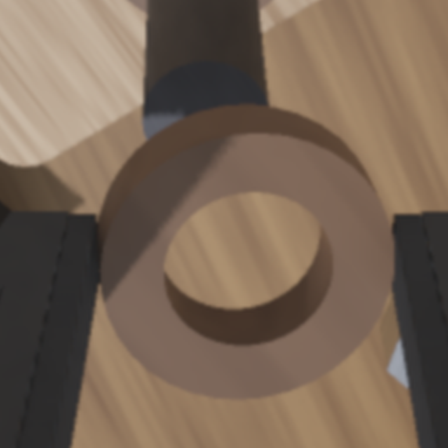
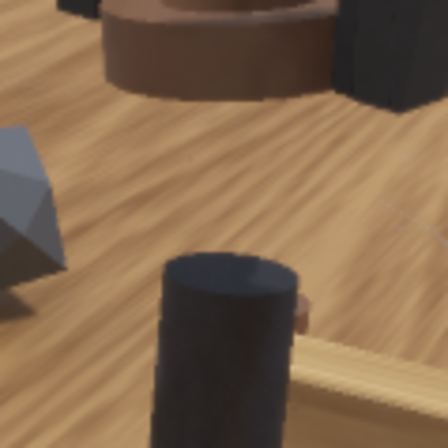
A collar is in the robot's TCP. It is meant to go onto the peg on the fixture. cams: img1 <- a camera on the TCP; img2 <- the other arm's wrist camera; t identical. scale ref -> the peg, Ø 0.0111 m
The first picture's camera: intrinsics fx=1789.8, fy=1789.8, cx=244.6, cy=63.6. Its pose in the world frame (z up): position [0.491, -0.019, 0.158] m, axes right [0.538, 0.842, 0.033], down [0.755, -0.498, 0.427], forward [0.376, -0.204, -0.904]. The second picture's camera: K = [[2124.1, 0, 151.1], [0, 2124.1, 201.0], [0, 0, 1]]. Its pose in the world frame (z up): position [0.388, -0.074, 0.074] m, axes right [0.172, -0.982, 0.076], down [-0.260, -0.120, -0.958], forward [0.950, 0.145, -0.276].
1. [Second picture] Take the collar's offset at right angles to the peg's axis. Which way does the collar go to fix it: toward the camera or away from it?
Toward the camera, 3.1 mm.
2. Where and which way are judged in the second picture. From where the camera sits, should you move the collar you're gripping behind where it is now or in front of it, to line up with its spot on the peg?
In front
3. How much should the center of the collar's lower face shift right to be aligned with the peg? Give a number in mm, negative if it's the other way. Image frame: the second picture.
0.5
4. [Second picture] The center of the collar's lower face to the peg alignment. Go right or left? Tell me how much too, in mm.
right, 0.5 mm
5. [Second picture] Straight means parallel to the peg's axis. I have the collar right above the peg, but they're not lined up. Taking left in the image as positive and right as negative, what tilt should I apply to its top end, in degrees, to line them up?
-7°
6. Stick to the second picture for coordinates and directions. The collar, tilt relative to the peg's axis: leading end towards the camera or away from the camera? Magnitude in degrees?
0 degrees
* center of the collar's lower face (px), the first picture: [238, 235]
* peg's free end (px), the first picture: [206, 119]
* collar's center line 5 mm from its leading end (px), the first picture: [247, 264]
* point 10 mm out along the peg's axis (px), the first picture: [207, 175]
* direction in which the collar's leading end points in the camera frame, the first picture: [-0.13, -0.35, 0.93]
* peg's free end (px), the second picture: [231, 273]
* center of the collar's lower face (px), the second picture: [243, 71]
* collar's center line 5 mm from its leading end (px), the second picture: [241, 10]
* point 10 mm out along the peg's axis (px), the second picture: [242, 153]
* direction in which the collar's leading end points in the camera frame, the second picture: [0.05, 0.96, 0.27]
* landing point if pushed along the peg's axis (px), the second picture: [226, 261]
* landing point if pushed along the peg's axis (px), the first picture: [233, 140]
